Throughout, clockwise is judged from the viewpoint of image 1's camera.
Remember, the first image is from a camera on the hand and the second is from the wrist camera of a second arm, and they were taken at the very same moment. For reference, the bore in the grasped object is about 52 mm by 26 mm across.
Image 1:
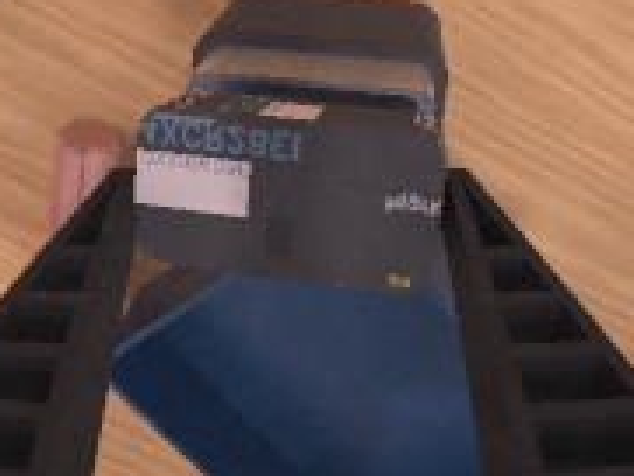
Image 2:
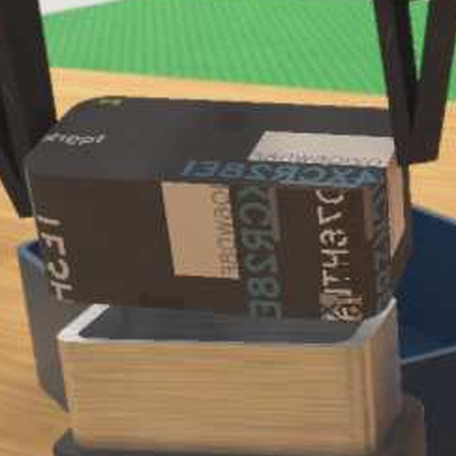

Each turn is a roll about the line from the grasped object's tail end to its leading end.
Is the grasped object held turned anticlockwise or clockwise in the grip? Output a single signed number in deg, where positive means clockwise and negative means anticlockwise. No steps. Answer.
5
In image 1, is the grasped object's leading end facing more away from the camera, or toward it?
Away
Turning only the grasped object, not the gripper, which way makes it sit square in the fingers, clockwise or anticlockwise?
Anticlockwise
